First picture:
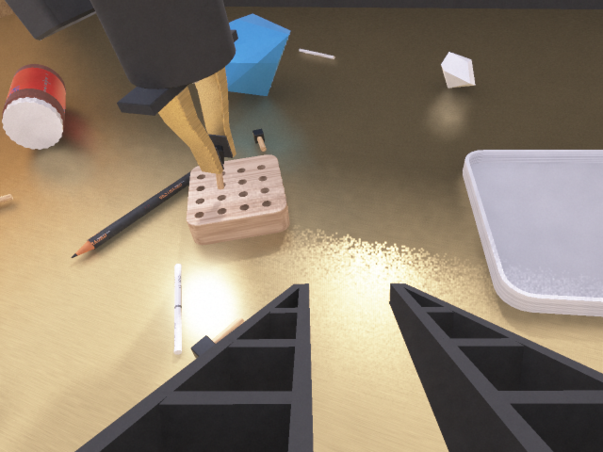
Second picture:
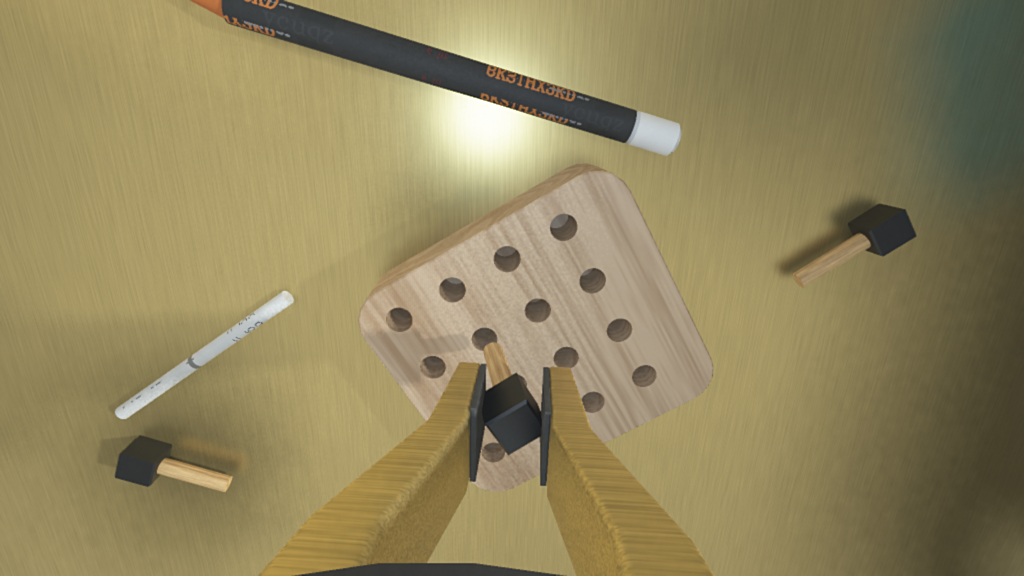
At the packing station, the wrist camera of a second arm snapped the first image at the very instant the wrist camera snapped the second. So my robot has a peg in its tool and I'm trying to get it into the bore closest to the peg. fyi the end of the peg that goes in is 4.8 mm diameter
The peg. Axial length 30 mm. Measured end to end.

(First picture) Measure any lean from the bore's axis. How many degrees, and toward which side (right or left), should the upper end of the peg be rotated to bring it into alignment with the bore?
7° to the left
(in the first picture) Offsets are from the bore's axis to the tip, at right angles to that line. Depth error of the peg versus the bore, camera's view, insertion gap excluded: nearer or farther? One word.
farther
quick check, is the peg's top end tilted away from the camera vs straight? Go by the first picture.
yes
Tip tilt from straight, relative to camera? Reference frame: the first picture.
5° toward the camera.
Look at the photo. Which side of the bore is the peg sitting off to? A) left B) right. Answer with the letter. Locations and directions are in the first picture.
B
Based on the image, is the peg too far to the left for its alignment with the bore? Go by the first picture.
No
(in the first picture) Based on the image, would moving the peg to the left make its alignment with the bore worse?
No
